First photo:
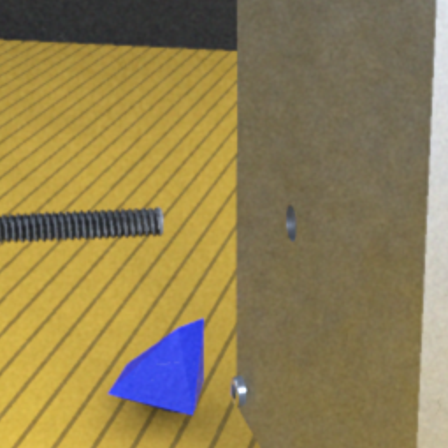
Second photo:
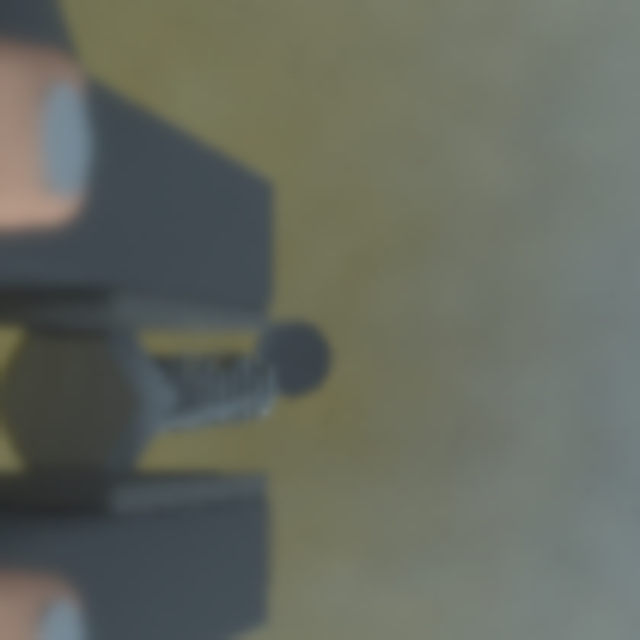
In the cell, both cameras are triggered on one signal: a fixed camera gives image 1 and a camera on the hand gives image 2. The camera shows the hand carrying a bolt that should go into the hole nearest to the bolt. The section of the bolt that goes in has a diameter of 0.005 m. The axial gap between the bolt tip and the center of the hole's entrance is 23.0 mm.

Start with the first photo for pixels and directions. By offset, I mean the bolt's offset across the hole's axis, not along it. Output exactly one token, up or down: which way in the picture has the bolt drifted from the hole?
up
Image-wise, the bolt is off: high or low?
High
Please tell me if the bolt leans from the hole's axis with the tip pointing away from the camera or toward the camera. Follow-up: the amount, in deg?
away, 2 degrees
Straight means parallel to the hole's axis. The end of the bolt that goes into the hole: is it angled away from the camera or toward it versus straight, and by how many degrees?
Away from the camera, 2°
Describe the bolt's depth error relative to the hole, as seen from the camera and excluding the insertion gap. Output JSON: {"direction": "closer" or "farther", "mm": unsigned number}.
{"direction": "closer", "mm": 3.1}
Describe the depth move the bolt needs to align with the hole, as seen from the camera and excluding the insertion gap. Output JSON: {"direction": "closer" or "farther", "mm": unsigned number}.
{"direction": "farther", "mm": 3.1}
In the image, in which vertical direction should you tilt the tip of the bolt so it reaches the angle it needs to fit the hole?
Up
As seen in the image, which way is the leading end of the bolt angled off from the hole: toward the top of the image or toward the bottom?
bottom
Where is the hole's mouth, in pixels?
x=291, y=223
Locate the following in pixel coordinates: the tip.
x=160, y=221
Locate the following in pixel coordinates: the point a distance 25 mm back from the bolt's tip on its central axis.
x=6, y=228
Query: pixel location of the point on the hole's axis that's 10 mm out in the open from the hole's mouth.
x=234, y=227
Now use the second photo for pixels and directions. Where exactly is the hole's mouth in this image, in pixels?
x=292, y=358
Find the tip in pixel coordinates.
x=243, y=386
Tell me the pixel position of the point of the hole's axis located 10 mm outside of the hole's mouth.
x=257, y=355
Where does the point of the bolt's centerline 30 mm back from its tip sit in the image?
x=112, y=397
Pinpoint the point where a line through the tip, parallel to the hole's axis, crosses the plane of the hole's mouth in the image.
x=324, y=389
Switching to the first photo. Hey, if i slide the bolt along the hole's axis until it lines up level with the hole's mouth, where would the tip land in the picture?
x=295, y=212
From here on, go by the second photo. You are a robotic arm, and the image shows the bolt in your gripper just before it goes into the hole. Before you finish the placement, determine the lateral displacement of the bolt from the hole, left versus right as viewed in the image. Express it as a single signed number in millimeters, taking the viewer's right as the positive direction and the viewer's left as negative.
+2.6 mm
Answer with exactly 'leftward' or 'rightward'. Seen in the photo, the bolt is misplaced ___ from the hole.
rightward
